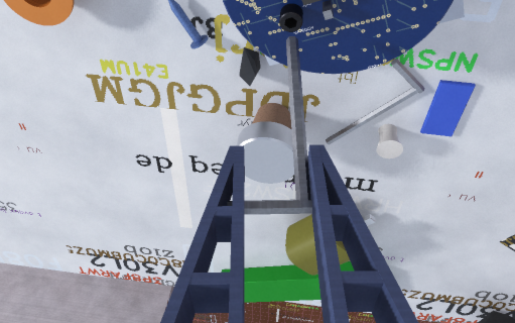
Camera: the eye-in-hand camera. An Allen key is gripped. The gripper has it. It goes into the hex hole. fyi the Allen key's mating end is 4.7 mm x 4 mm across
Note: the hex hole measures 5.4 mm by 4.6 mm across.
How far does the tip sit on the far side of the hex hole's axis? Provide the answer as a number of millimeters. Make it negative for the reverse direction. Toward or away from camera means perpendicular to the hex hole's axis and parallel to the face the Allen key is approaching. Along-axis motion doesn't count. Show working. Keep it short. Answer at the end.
Tip at (292, 39), hex hole at (290, 23)
Gap along the axis ≈ 7.9 mm
Pushed straight in, it lands at (293, 27)
Its miss has a component of 4.3 px away from the camera
Scale that way ≈ 2.18 px/mm
Offset = 4.3 / 2.18 = 2.0 mm
Answer: 2.0

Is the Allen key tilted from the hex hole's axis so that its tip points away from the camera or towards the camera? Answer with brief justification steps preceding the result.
Tip at (292, 39)
50 mm back along its center line: (300, 155)
If it were straight, that would be at (284, 136)
The difference has a component of 21.1 px away from the camera
At about 2.06 px/mm, that's 21.1 / 2.06 = 10.2 mm
Its back end leans asin(10.2 / 50) = 12° that way, so its tip points towards the camera
Answer: Towards

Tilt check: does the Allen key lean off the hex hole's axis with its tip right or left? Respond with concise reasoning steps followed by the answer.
Tip at (292, 39)
50 mm back along its center line: (300, 155)
If it were straight, that would be at (284, 136)
The difference has a component of 18.4 px right
At about 3.15 px/mm, that's 18.4 / 3.15 = 5.8 mm
Its back end leans asin(5.8 / 50) = 7° that way, so its tip points left
Answer: Left

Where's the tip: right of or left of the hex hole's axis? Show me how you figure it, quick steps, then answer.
Tip at (292, 39), hex hole at (290, 23)
Gap along the axis ≈ 7.9 mm
Pushed straight in, it lands at (293, 27)
Its miss has a component of 2.5 px right
Scale that way ≈ 2.56 px/mm
Offset = 2.5 / 2.56 = 1.0 mm
Answer: Right

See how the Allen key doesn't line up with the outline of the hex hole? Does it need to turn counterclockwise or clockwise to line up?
counterclockwise
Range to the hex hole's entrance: 18.4 cm
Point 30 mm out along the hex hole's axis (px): (286, 73)
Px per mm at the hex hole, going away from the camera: 2.2
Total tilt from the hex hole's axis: 14°
